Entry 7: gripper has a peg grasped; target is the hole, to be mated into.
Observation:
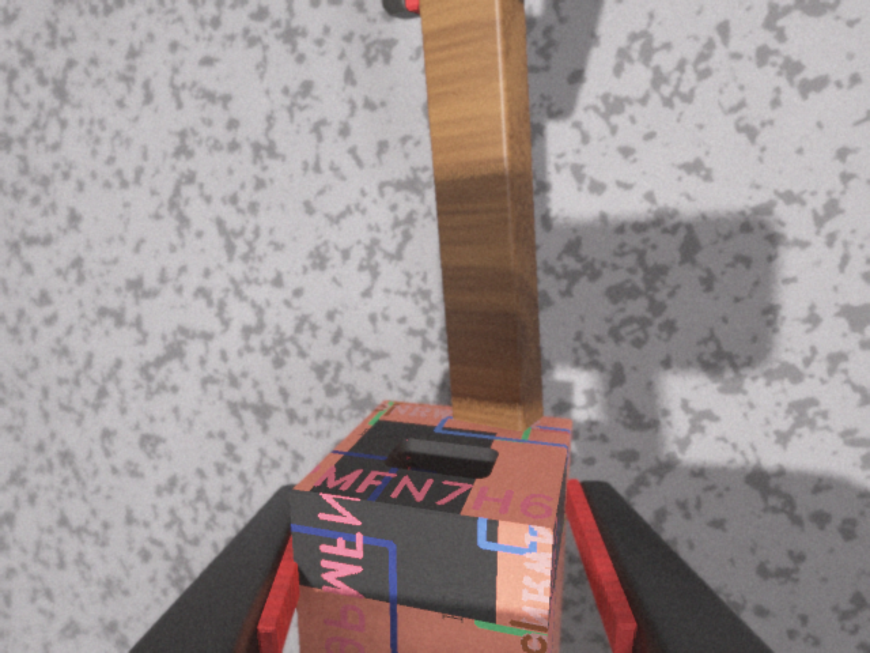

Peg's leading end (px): (497, 416)
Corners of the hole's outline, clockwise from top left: (403, 437), (501, 449), (488, 480), (380, 466)
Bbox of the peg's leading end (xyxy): [450, 403, 545, 432]
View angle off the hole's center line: 64°
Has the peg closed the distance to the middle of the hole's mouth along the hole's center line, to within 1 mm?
Yes
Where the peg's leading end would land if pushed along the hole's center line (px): (497, 421)
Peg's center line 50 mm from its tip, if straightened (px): (506, 105)
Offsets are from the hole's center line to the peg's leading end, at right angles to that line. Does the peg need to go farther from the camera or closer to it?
Closer to the camera, by 14.4 mm.
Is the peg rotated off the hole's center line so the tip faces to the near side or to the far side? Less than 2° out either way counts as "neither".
neither
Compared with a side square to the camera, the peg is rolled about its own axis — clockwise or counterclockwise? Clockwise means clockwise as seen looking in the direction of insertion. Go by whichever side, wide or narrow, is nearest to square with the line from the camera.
Clockwise
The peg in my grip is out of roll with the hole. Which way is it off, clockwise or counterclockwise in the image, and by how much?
Clockwise, by 19°.
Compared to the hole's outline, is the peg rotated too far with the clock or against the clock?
with
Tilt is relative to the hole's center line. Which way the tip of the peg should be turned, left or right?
It should be turned to the left.
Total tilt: 5°
